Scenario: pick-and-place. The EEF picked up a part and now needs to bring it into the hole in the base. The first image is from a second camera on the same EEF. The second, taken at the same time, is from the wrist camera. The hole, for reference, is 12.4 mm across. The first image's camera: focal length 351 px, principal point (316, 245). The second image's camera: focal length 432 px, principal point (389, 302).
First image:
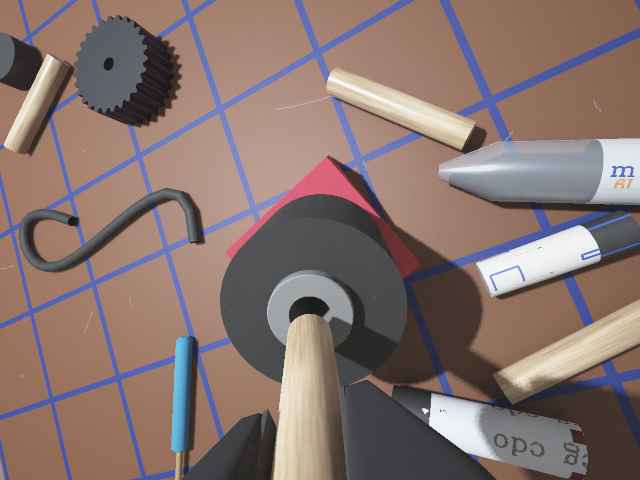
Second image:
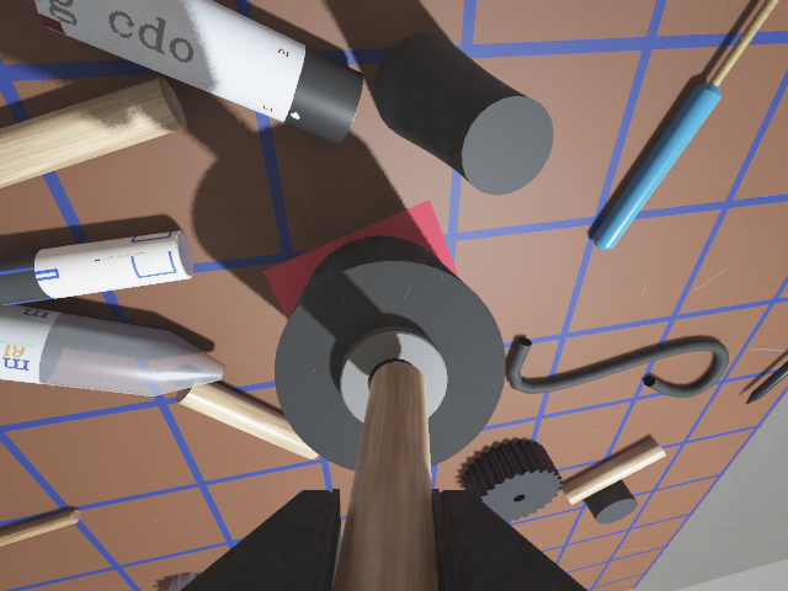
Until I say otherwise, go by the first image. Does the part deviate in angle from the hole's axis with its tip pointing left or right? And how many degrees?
Left, 5 degrees
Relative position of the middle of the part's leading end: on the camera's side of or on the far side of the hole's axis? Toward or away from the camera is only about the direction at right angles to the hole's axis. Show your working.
The first image: tip at (309, 334), hole at (310, 316)
The second image: tip at (398, 386), hole at (394, 383)
Let g be the gap along the axis, d the offset away from the first image's camera, and s the offset to the right in the first image
s ≈ 0.8 mm
In the first image it looks 4.8 mm out along the axis: 0.47 g + 0.89 d - 0.01 s = 4.8
In the second image it looks 0.8 mm out along the axis: 0.44 g - 0.7 d - 0.57 s = 0.8
Solving: g = 6.2 mm, d = 2.1 mm
Answer: Far side
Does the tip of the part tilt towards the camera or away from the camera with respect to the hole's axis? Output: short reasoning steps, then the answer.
If it were straight, the part would be seen about 31° from end-on
It's seen about 25° from end-on
Its rear end leans 31 - 25 = 6° towards the camera, so its tip points away from the camera
Answer: Away
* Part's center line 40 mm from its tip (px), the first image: (312, 444)
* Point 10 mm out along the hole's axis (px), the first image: (306, 334)
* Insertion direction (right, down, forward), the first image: [0.07, -0.27, 0.96]
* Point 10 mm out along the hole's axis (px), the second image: (398, 404)
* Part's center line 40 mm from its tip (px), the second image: (389, 537)
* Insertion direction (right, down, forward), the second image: [-0.07, -0.26, 0.96]
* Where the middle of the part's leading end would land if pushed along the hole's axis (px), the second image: (395, 374)
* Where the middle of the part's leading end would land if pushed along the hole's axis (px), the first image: (311, 323)
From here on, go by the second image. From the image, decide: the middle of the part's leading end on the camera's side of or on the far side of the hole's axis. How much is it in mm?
Camera's side, 2.2 mm
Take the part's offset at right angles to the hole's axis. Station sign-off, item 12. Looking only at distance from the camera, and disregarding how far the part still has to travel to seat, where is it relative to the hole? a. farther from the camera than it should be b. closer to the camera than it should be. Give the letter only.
b
